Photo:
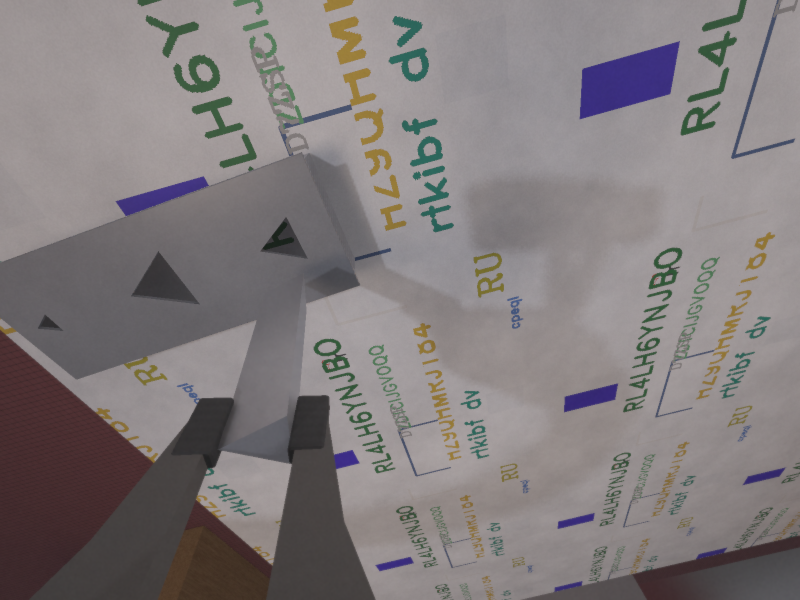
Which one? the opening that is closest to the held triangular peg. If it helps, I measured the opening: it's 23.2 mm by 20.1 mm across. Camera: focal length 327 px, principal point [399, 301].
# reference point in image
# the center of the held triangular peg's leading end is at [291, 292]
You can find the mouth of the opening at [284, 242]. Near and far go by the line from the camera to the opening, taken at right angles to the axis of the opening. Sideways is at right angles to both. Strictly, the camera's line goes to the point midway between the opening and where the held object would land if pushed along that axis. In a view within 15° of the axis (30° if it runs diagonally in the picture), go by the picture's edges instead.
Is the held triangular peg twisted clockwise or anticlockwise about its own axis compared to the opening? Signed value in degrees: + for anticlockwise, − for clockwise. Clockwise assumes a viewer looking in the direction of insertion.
-22
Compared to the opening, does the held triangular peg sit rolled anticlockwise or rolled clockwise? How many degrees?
22 deg clockwise
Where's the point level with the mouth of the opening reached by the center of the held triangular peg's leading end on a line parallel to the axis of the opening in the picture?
[298, 272]
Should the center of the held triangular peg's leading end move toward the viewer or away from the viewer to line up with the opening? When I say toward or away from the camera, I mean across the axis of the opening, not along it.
toward
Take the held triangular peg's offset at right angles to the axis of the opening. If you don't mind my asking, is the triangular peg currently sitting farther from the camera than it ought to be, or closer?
farther
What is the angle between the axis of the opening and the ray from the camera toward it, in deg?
25
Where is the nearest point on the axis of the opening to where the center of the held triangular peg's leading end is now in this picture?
[275, 260]
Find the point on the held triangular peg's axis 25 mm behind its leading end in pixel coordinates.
[286, 323]
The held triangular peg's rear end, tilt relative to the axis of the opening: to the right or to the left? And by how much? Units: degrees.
4 deg right
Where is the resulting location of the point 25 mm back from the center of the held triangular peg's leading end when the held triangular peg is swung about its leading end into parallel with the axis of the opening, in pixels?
[281, 323]
